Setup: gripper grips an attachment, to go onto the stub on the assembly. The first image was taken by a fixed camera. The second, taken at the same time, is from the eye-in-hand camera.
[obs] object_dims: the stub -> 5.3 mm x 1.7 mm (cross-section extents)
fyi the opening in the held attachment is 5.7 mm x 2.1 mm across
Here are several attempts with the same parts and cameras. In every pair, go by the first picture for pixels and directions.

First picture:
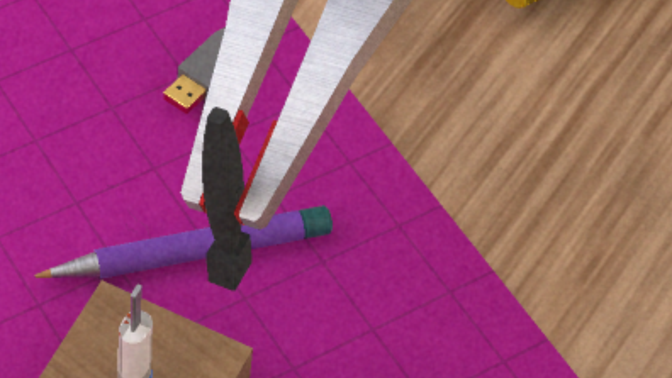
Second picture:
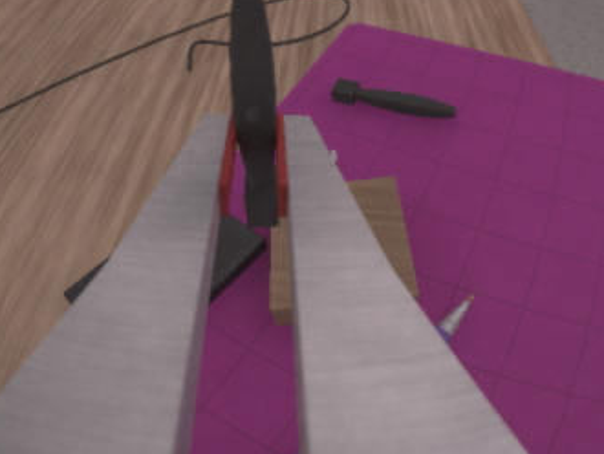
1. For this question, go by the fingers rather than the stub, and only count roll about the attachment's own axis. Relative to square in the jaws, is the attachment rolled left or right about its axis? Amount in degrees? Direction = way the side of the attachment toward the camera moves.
Left, 0.7°
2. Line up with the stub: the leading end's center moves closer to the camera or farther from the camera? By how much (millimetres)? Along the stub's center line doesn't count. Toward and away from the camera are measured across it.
Closer, 8.8 mm
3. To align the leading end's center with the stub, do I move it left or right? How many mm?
Left, 29.5 mm
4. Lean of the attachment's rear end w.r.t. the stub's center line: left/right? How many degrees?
Left, 5.5°
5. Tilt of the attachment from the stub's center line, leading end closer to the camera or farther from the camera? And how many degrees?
Closer, 2.2°

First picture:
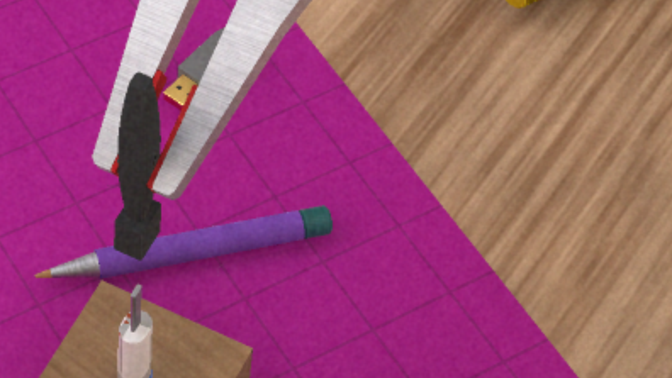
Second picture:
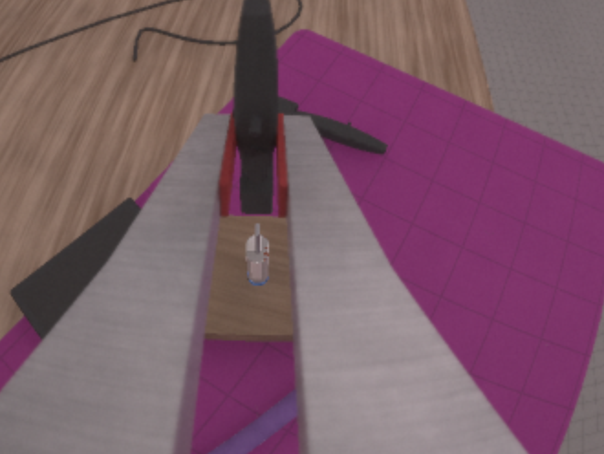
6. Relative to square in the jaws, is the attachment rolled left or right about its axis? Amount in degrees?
0.0°
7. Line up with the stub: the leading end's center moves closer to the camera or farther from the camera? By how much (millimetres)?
0.0 mm
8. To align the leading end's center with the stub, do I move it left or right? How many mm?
0.0 mm
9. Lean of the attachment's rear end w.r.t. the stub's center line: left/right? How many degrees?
0.0°
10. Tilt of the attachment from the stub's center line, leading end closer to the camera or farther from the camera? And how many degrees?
0.0°
